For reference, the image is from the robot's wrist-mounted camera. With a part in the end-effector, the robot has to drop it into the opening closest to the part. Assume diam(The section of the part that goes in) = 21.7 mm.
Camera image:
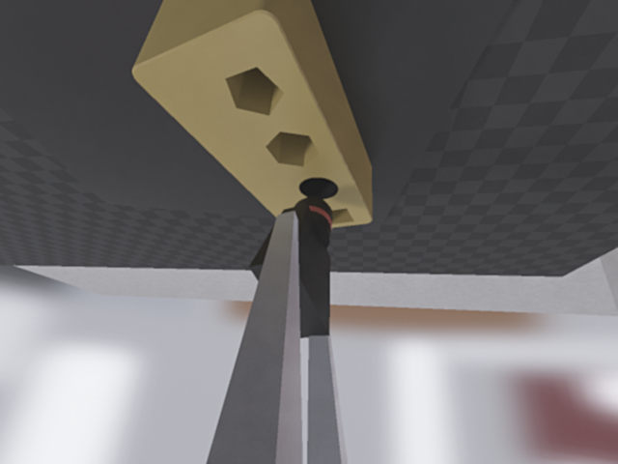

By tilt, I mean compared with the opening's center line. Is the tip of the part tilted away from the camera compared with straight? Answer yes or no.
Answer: yes

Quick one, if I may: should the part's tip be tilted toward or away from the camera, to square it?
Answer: Toward

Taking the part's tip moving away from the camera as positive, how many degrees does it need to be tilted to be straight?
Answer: -26°

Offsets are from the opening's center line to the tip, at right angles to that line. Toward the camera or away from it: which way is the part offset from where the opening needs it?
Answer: Away

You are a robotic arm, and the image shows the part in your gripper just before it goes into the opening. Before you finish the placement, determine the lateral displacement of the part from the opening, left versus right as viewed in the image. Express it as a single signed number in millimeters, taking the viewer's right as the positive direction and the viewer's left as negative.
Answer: -1 mm

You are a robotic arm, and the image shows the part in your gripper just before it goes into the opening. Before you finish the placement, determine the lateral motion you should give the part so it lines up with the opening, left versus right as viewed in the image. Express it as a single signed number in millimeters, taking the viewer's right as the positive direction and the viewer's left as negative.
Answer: +1 mm

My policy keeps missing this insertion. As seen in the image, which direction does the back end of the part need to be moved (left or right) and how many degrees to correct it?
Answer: Right, 5 degrees

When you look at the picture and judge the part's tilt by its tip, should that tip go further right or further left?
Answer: The tip should go further left.

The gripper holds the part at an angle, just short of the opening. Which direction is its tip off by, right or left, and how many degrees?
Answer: Right, 5 degrees
